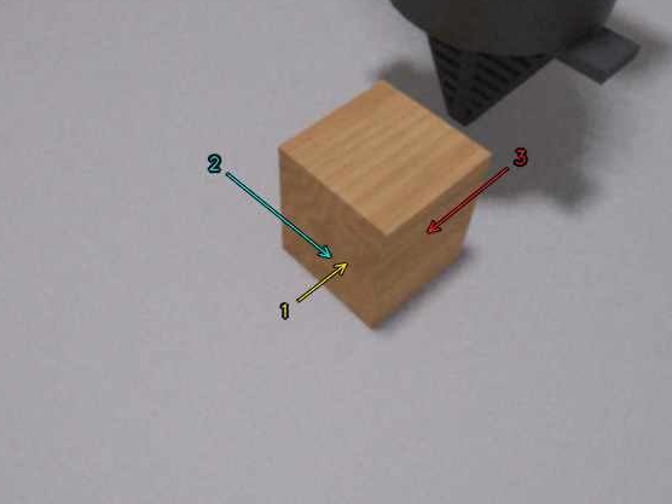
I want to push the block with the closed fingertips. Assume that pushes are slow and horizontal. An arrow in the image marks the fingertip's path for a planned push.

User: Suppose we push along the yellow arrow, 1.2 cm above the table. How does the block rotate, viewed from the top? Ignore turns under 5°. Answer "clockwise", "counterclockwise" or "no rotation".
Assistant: no rotation
